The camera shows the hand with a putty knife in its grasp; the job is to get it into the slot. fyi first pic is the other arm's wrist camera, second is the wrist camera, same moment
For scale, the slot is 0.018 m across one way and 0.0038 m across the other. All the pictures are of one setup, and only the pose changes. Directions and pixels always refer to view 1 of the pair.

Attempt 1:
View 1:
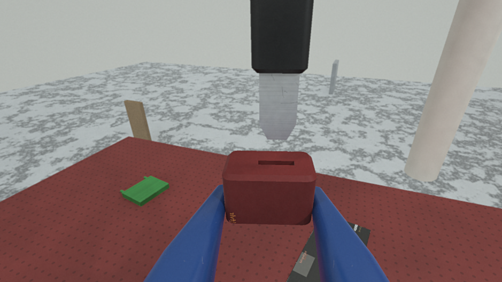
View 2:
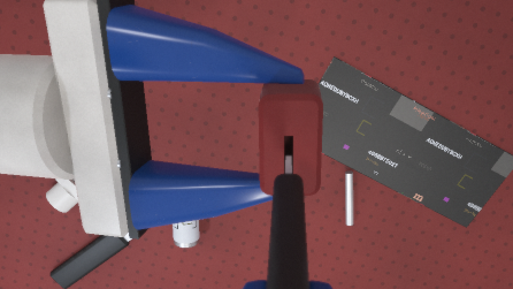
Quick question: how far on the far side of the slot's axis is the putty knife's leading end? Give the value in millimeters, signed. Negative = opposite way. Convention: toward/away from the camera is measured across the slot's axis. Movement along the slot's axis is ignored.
0.0
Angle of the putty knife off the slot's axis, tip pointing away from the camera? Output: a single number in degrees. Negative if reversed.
0
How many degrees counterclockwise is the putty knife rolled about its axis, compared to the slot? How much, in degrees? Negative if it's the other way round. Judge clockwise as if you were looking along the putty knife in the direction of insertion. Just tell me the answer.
0

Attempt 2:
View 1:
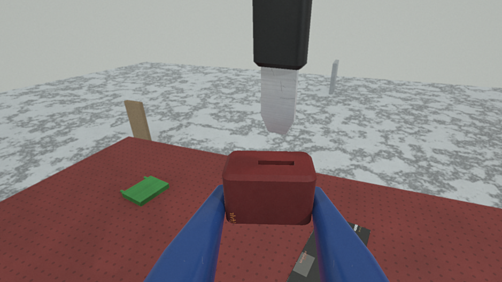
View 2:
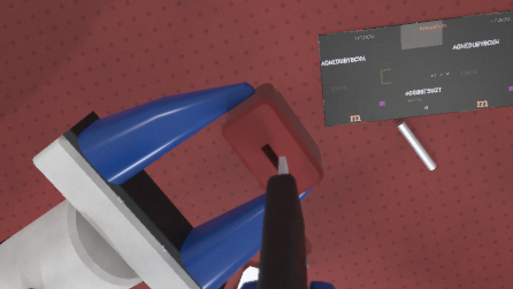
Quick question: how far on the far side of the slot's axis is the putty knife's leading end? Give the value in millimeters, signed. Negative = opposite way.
+5.0
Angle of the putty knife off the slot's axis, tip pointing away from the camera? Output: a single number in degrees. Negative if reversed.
0
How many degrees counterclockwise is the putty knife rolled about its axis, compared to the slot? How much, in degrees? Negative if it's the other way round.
-24

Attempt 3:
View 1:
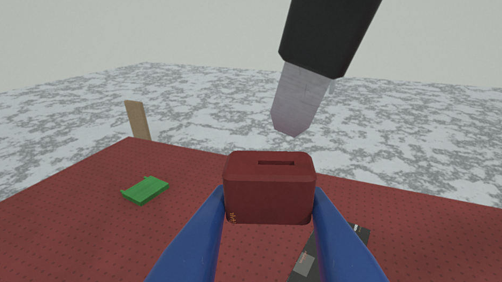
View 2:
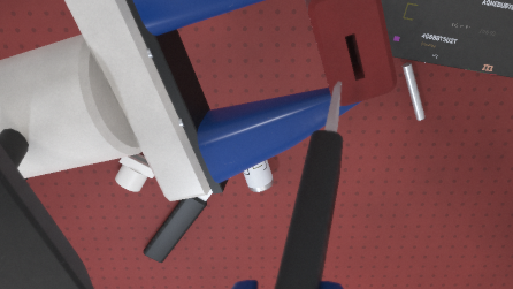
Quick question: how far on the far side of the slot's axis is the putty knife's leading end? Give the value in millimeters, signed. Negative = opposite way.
-9.4
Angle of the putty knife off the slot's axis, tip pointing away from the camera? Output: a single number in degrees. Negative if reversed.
+17
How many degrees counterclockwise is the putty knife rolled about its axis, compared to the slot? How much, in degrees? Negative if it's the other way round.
-17
